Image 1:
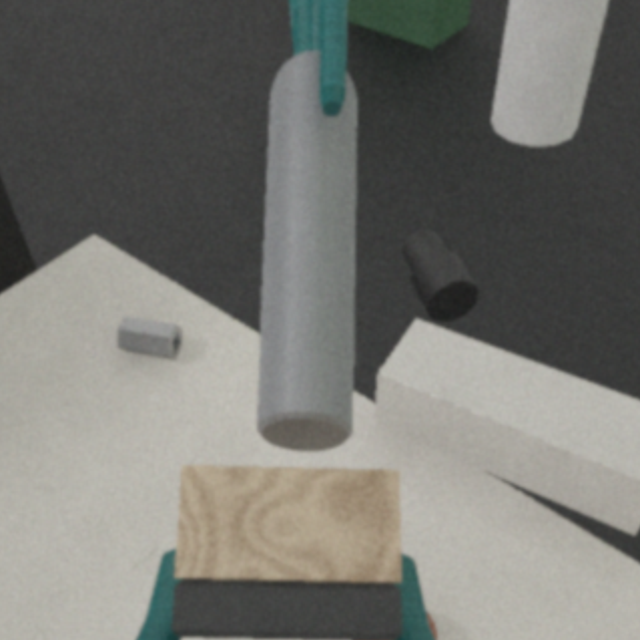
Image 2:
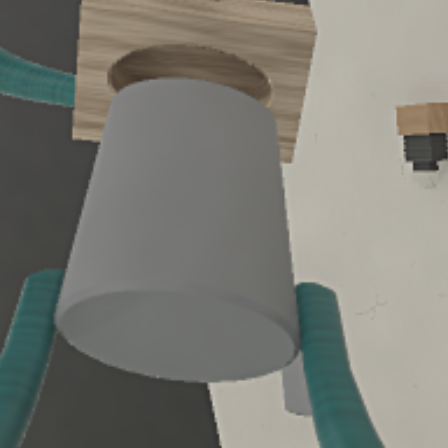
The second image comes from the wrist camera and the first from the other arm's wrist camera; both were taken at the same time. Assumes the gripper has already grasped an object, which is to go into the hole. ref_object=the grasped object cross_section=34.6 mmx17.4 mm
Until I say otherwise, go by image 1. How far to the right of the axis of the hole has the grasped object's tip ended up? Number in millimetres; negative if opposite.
2.3

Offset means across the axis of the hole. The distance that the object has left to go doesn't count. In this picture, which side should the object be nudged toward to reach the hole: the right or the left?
It should be nudged toward the left.

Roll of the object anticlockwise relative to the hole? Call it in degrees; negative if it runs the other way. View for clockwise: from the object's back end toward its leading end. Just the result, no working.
-2

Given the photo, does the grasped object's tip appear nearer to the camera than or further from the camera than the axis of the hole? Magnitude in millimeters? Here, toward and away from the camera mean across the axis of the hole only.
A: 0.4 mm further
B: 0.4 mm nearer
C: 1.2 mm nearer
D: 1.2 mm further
D

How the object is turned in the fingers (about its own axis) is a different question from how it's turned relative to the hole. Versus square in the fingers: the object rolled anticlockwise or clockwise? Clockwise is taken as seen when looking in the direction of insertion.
clockwise

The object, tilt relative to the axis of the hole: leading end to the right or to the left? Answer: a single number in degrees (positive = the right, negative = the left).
0

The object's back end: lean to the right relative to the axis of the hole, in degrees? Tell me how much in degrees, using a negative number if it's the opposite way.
0
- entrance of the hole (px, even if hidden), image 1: (290, 487)
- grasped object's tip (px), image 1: (304, 437)
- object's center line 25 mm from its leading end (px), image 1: (308, 306)
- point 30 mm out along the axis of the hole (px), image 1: (294, 326)
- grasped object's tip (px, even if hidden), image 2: (194, 116)
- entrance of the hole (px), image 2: (191, 86)
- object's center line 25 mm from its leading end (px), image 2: (189, 178)
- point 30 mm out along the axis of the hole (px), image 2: (186, 154)
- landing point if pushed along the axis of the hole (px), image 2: (195, 96)
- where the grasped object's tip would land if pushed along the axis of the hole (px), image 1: (303, 489)

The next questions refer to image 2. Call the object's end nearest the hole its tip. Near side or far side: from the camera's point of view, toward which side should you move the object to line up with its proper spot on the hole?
Near side

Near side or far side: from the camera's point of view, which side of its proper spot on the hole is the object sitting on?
Far side

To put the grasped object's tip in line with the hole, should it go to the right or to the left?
left
